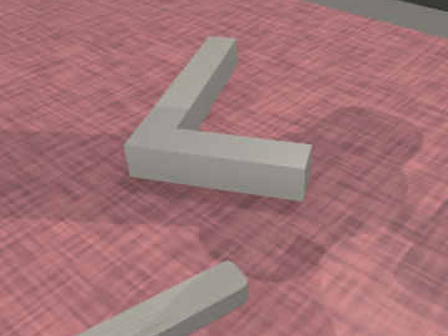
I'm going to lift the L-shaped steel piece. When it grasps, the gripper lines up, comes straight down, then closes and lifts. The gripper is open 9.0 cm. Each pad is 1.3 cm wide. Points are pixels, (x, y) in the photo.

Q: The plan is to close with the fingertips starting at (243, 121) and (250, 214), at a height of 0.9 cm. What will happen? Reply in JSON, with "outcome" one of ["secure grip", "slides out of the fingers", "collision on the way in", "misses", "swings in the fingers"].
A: {"outcome": "swings in the fingers"}
